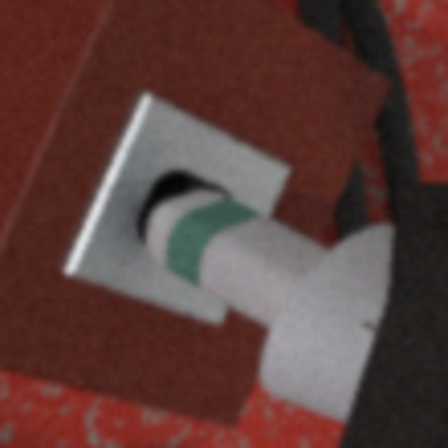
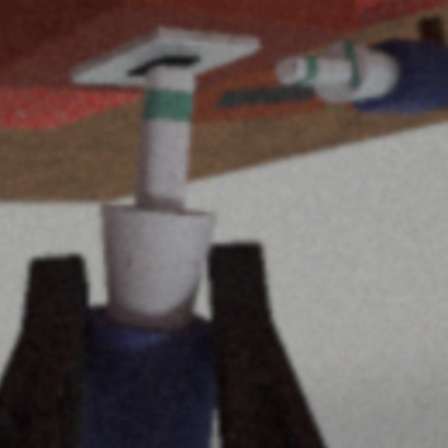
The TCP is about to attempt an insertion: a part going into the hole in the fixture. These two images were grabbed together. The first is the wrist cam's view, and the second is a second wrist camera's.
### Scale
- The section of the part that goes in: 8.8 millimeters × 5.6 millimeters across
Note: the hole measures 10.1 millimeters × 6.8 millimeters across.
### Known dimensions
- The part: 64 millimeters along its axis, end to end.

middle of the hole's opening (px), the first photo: (187, 217)
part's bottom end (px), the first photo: (177, 220)
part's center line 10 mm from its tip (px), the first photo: (266, 270)
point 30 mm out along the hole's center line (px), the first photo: (447, 335)
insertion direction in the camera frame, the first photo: [-0.75, -0.37, 0.54]
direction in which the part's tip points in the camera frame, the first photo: [-0.82, -0.46, 0.32]
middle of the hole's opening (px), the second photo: (163, 66)
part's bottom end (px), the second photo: (170, 69)
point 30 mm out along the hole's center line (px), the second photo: (191, 298)
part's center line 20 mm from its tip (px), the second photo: (156, 226)
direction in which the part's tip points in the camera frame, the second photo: [0.08, -0.99, -0.08]
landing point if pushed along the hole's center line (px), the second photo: (169, 62)
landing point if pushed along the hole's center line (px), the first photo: (169, 217)

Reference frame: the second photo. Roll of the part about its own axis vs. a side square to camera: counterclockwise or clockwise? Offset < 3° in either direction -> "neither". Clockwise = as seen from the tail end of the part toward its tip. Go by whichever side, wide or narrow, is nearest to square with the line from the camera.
clockwise

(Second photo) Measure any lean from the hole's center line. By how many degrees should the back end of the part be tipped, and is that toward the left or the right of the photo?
12°, toward the right.

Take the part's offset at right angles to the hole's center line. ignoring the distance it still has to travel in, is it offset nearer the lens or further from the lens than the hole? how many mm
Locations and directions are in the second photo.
nearer the lens, 2 mm

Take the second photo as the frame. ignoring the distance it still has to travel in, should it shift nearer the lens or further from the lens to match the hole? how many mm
further from the lens, 2 mm

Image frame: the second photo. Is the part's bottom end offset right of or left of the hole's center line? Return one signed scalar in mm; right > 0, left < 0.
1

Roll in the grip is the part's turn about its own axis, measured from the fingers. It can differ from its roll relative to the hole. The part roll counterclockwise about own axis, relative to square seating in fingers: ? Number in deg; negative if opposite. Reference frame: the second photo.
-12

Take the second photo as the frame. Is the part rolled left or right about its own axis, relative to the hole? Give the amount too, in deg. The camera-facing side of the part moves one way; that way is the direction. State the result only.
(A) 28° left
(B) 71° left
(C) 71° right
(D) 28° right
A

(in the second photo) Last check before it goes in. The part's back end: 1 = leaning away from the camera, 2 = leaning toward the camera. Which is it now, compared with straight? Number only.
1

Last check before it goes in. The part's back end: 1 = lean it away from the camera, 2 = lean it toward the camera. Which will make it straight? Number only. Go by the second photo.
2
